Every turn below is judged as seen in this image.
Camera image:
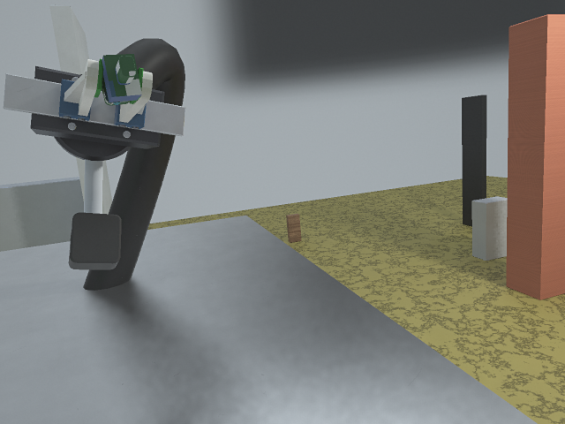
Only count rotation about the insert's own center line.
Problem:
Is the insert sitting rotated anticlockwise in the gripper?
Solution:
yes

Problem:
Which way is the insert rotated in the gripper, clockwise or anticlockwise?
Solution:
anticlockwise
